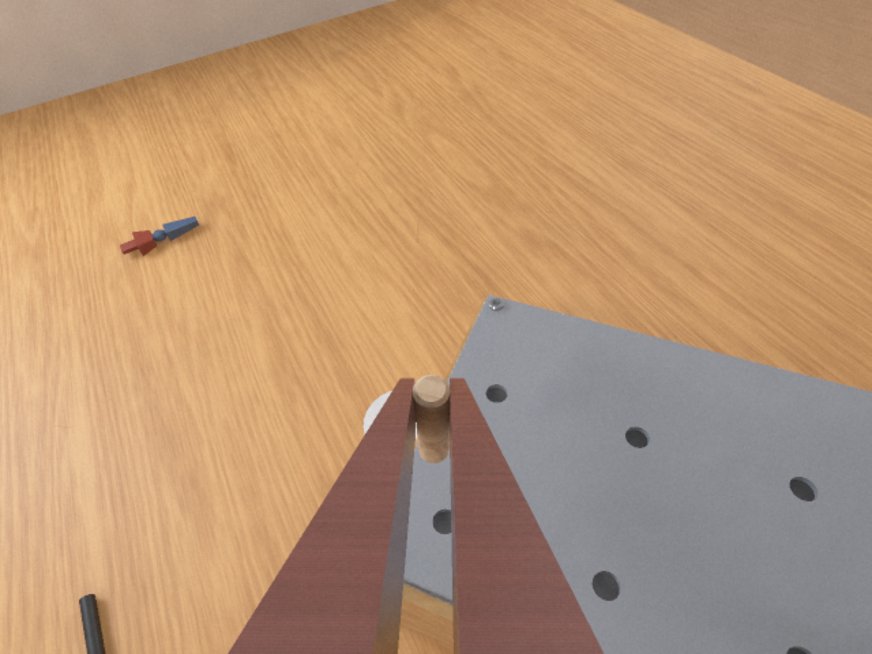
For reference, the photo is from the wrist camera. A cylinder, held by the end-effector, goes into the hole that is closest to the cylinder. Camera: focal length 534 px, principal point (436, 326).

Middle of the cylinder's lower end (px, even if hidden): (434, 449)
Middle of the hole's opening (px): (445, 521)
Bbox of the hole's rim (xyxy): [432, 509, 457, 534]
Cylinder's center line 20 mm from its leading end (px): (432, 416)
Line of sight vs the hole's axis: 19 degrees
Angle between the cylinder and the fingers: 54 degrees
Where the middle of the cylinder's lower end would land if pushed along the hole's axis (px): (445, 516)
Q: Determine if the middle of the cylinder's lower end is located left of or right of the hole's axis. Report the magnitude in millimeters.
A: 0.6 mm right
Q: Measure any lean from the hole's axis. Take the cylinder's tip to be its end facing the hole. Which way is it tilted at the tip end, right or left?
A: left
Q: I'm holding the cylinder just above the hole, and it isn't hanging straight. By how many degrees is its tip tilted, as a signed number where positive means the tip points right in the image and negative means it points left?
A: -3°
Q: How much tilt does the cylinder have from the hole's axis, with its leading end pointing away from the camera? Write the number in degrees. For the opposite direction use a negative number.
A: 4
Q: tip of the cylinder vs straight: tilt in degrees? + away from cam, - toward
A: +4°
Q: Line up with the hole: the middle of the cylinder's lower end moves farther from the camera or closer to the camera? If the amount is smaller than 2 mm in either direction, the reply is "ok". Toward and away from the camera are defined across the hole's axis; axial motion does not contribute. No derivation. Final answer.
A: ok
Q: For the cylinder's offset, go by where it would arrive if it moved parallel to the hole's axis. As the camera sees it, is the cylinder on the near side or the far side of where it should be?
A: the far side
